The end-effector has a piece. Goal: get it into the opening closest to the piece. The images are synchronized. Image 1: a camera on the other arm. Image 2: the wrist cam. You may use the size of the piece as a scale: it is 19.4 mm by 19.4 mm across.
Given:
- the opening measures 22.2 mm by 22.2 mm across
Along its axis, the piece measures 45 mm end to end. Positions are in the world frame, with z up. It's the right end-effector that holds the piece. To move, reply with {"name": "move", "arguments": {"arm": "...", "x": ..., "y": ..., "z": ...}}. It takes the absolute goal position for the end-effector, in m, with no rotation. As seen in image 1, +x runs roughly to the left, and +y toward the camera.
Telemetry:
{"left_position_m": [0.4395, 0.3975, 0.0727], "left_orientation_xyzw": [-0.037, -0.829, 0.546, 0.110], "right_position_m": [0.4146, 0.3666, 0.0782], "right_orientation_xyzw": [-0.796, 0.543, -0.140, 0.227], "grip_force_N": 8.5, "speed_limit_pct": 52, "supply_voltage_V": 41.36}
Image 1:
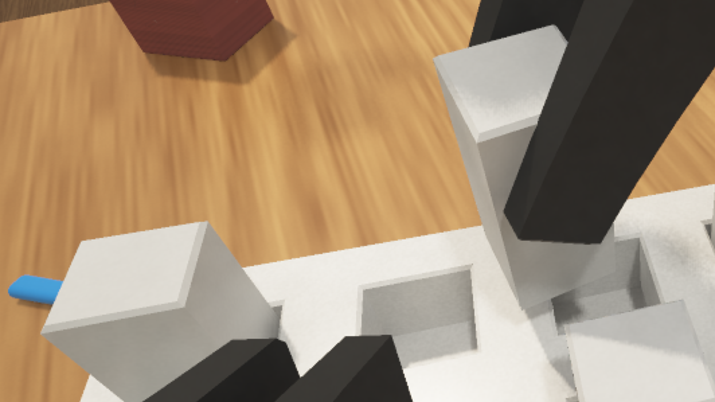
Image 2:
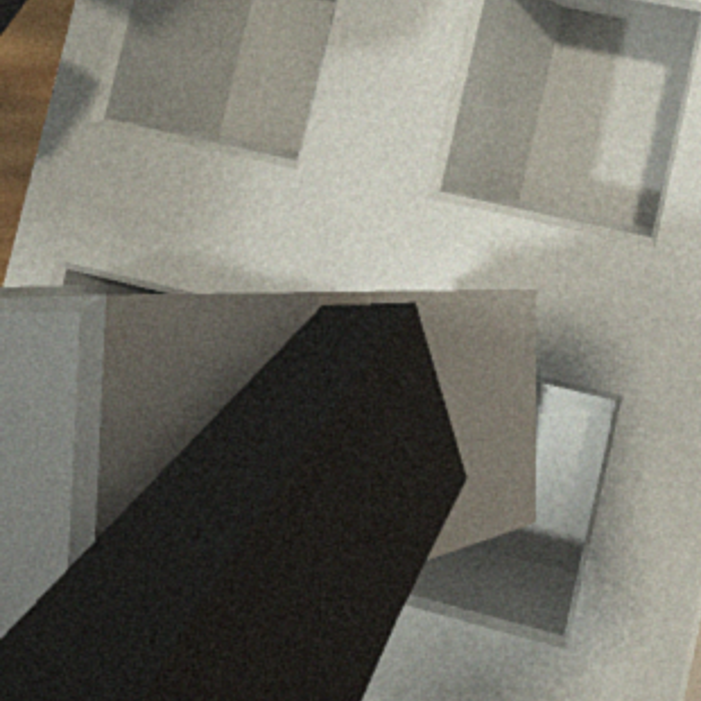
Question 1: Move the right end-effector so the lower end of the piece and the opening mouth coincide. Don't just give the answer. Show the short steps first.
Now at [0.4146, 0.3666, 0.0782]
Move by [-0.0094, -0.0016, -0.0110]
x: 0.4146 - 0.0094 = 0.4052
y: 0.3666 - 0.0016 = 0.3650
z: 0.0782 - 0.0110 = 0.0672
Answer: {"name": "move", "arguments": {"arm": "right", "x": 0.4052, "y": 0.3650, "z": 0.0672}}
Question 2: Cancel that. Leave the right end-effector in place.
{"name": "move", "arguments": {"arm": "right", "x": 0.4146, "y": 0.3666, "z": 0.0782}}
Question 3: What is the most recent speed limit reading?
52%
